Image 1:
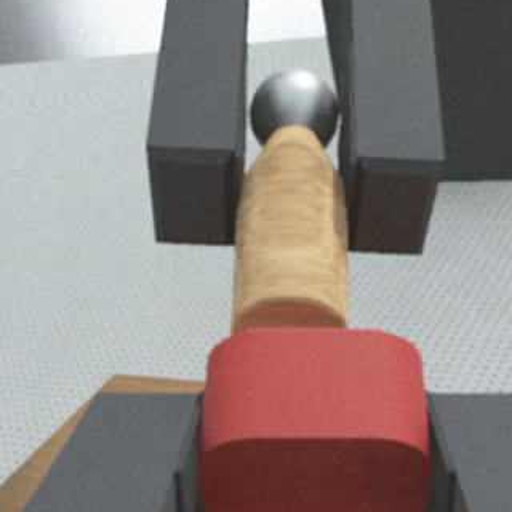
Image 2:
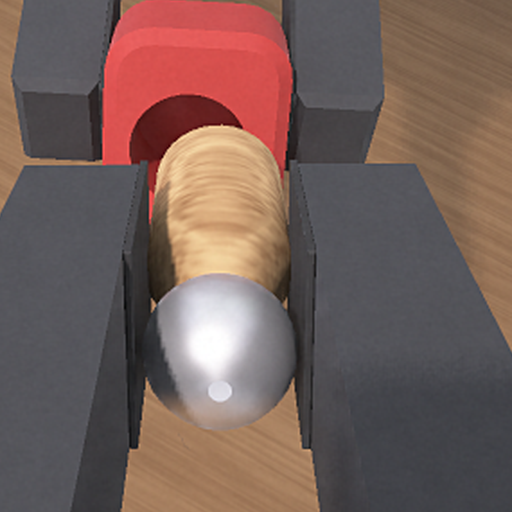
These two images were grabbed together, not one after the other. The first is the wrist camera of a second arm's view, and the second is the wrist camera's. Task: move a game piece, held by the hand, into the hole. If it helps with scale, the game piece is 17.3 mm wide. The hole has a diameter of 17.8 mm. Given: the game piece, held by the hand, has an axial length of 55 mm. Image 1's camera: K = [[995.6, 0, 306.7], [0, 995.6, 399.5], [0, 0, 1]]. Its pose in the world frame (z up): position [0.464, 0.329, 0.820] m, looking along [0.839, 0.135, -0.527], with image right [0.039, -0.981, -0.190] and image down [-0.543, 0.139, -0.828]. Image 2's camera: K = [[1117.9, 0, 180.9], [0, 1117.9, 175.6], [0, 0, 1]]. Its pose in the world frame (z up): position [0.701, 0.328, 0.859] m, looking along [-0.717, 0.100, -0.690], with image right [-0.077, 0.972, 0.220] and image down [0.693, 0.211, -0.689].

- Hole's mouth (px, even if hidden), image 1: [320, 404]
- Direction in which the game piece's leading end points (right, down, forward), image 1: [-0.01, 0.84, -0.55]
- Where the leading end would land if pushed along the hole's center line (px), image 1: [288, 403]
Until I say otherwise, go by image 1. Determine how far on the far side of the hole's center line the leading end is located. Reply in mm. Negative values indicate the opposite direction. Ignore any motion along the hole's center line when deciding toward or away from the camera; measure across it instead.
-0.3
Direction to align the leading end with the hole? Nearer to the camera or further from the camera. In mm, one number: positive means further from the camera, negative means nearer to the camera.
0.3
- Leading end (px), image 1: [289, 336]
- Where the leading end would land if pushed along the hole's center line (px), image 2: [218, 150]
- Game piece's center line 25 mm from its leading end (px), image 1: [292, 210]
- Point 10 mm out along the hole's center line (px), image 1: [320, 348]
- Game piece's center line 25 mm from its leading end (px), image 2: [219, 257]
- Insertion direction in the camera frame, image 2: [0.03, -0.40, 0.92]
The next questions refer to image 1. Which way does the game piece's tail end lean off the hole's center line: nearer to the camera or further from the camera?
Nearer
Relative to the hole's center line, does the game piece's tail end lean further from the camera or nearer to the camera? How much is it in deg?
3° nearer
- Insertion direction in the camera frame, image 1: [0.00, 0.80, -0.60]
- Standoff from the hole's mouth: 12.1 mm
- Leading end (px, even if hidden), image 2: [218, 183]
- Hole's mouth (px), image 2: [188, 150]
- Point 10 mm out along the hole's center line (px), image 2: [186, 177]
